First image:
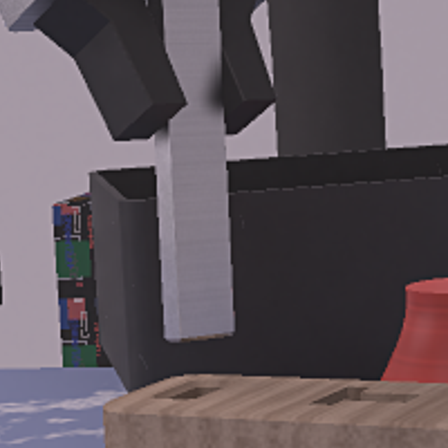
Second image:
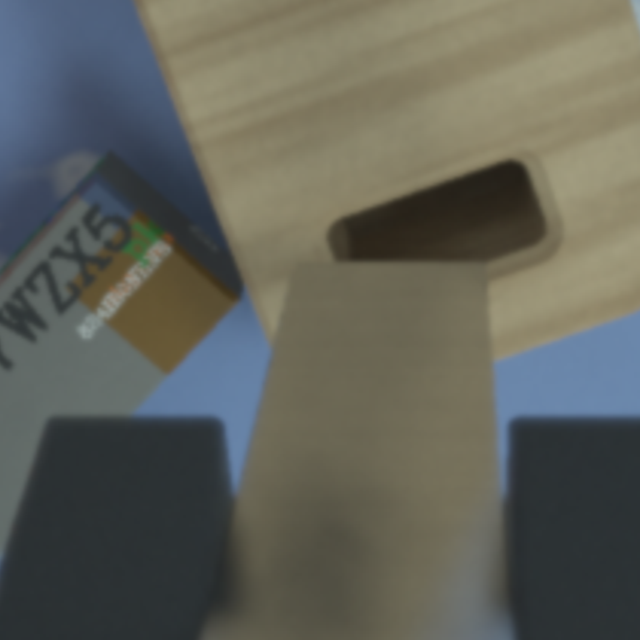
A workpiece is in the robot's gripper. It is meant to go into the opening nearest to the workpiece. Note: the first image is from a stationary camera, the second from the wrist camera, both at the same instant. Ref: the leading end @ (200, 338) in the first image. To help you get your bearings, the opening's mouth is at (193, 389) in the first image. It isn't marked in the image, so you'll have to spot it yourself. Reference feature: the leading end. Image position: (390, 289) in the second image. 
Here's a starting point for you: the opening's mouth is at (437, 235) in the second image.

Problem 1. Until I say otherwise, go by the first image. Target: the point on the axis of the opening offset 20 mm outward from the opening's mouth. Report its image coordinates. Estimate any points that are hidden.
(188, 293)

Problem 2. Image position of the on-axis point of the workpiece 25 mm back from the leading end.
(193, 217)

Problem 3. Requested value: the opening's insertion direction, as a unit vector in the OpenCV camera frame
[0.07, 0.98, 0.20]

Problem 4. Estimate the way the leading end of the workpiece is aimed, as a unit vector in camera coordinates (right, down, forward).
[0.06, 0.99, 0.13]

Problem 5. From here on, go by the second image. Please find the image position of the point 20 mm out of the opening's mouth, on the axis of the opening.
(452, 298)

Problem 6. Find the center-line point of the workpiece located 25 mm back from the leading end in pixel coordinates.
(380, 405)

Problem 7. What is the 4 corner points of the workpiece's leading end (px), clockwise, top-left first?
(298, 263), (481, 263), (480, 315), (299, 315)

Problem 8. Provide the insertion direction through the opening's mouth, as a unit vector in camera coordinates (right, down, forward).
[-0.05, -0.27, 0.96]

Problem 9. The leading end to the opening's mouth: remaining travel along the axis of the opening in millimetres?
9.8 mm

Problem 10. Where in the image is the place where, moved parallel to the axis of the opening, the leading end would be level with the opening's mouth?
(386, 259)

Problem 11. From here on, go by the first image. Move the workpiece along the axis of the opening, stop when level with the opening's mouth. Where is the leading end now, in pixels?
(202, 385)

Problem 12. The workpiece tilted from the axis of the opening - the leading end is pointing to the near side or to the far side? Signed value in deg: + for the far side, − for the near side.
-4

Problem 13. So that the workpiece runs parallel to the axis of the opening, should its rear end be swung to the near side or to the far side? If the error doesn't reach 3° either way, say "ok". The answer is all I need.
near side

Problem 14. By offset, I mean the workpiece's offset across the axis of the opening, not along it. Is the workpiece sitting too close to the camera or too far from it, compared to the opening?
Too far

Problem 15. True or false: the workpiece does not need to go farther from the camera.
True

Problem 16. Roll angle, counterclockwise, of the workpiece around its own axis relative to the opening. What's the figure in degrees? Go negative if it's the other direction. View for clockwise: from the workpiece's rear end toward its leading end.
-19

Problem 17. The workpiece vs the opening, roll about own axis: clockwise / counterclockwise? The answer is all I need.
clockwise
